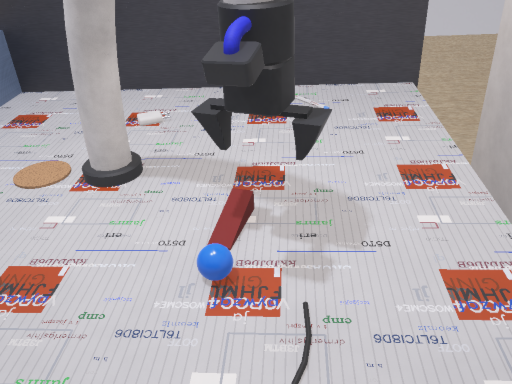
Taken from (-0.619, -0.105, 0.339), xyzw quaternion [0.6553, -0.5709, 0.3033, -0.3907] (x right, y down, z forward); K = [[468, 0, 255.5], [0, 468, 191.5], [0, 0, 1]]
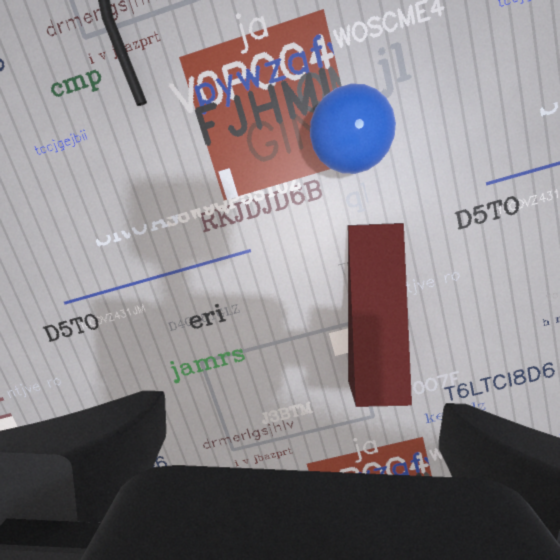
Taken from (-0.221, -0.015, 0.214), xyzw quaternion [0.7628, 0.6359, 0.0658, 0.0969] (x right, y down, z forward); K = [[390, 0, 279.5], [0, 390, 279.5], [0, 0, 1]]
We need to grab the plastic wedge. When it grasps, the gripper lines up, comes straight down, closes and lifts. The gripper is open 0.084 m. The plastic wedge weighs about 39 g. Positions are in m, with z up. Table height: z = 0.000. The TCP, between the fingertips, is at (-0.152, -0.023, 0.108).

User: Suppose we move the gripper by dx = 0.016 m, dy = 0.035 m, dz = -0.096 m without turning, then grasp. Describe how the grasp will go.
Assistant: It's held firmly, and lifts cleanly.

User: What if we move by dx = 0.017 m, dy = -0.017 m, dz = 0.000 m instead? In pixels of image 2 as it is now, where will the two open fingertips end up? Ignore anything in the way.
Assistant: (125, 467) and (389, 479)

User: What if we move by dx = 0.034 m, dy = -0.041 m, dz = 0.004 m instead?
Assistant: (66, 531) and (326, 543)
